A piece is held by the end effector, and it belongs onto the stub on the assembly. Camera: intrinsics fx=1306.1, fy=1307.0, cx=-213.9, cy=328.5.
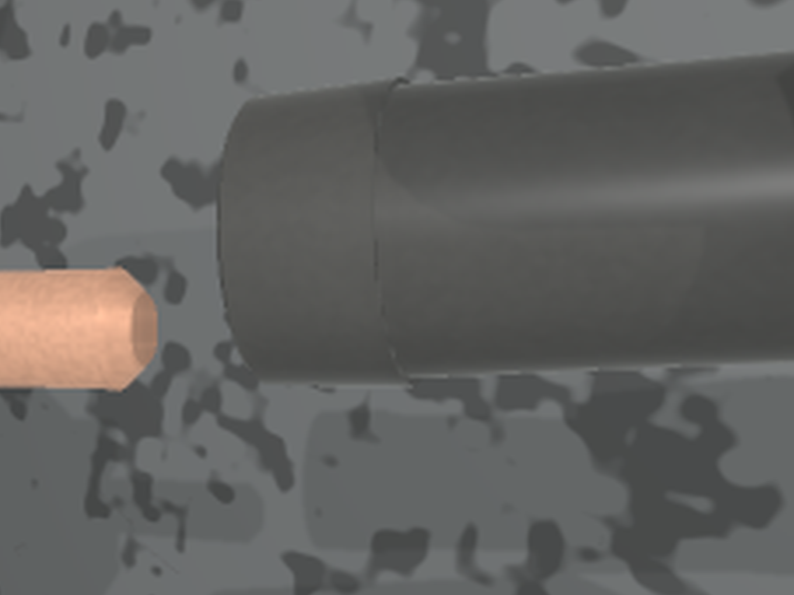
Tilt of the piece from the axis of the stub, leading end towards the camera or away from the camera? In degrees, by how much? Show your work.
If it were straight, the piece would be seen about 74° from end-on
It's seen about 73° from end-on
Its back end leans 74 - 73 = 1° towards the camera, so its leading end points away from the camera
So: Away, 1°
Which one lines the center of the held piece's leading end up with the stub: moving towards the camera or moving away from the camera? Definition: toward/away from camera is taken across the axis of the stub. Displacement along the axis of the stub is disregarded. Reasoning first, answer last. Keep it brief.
Leading end at (263,241), stub at (144,328)
Gap along the axis ≈ 8.4 mm
Pushed straight on, it lands at (135,246)
Its miss has a component of 8.4 px towards the camera
Scale that way ≈ 5.59 px/mm
Offset = 8.4 / 5.59 = 1.5 mm
So: Away
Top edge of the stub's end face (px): (144,292)
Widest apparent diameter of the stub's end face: 72 px
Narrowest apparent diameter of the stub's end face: 27 px
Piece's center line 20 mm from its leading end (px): (640,217)
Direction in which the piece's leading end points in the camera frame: [-0.80, 0.02, 0.60]
